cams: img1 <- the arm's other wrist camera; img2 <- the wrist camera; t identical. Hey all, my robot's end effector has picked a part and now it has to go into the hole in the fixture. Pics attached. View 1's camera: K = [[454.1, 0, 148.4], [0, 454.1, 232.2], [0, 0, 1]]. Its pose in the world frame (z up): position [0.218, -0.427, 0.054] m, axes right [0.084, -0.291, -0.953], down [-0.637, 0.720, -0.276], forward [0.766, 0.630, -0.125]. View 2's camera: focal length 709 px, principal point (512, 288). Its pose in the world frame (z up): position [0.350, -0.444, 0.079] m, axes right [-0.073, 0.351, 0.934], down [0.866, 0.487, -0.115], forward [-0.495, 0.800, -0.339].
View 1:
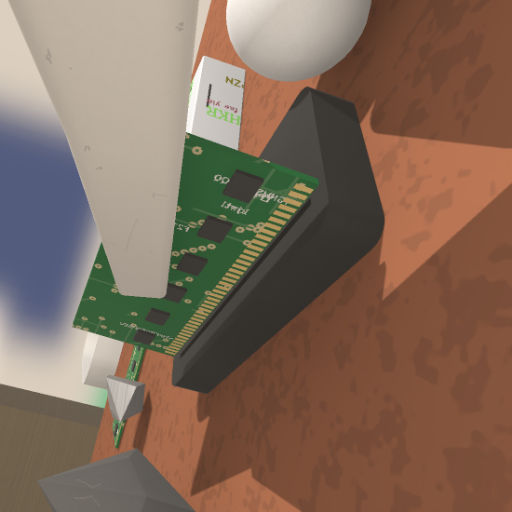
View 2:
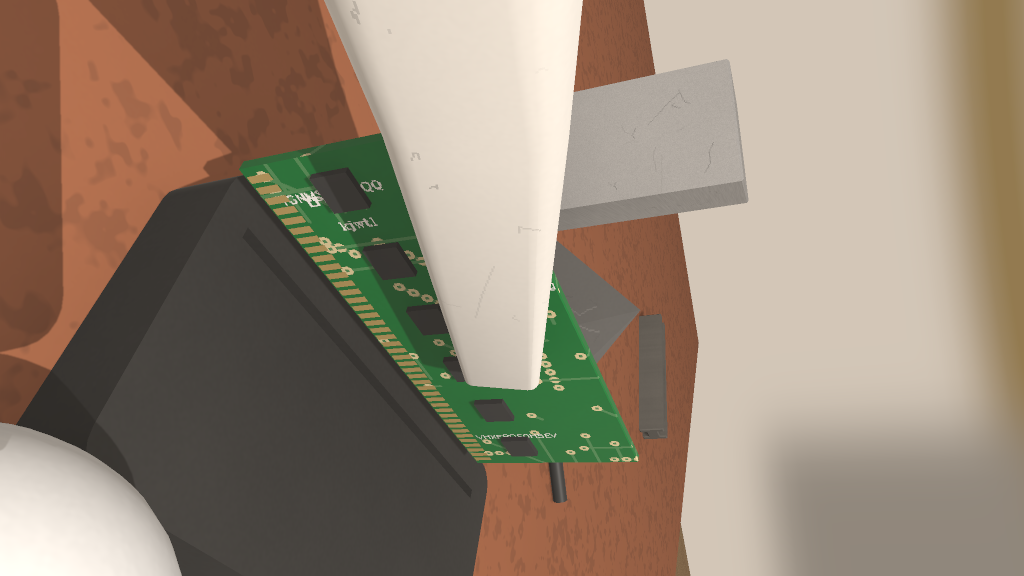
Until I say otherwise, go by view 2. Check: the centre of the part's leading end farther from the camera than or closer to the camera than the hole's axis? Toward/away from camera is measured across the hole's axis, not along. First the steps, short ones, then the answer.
View 2: leading end at (387, 347), hole at (384, 393)
View 1: leading end at (227, 291), hole at (228, 298)
Let g be the gap along the axis, d the offset away from view 2's camera, and s the offset downward in view 2
s ≈ -8.0 mm
In view 2 it looks 0.9 mm out along the axis: 0.86 g + 0.51 d + 0.02 s = 0.9
In view 1 it looks -1.7 mm across the axis (down is positive): 0.94 d - 0.33 s = -1.7
Solving: g = 4.0 mm, d = -4.6 mm
Answer: closer
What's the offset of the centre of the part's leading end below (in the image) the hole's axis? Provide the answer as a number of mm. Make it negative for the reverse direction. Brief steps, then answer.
Leading end at (387, 347), hole at (384, 393)
Gap along the axis ≈ 3.9 mm
Pushed straight in, it lands at (367, 349)
Its miss has a component of 45.3 px up in the image
Scale that way ≈ 5.64 px/mm
Offset = 45.3 / 5.64 = 8.0 mm
Answer: -8.0
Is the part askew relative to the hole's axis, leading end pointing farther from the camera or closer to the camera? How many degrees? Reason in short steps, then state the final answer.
Leading end at (387, 347)
30 mm back along its center line: (549, 334)
If it were straight, that would be at (551, 331)
The difference has a component of 1.5 px closer to the camera
At about 1.87 px/mm, that's 1.5 / 1.87 = 0.8 mm
Its back end leans asin(0.8 / 30) = 2° that way, so its leading end points farther from the camera
Answer: 2° farther
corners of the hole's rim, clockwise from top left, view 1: (306, 202), (307, 209), (181, 358), (181, 352)
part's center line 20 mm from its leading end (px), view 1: (154, 268)
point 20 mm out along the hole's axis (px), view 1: (160, 279)
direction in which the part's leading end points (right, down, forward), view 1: [0.95, 0.31, 0.11]
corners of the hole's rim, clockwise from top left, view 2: (254, 235), (469, 486), (467, 495), (249, 245)
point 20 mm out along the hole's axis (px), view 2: (486, 385)
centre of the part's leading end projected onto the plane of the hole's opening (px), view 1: (241, 295)
